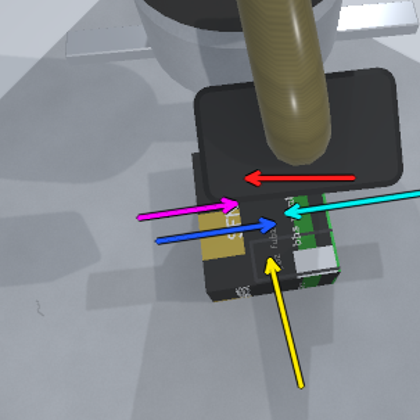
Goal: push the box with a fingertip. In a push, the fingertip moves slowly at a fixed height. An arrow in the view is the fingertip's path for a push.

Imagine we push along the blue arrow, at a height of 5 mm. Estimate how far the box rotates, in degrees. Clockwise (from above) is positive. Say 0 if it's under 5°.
0
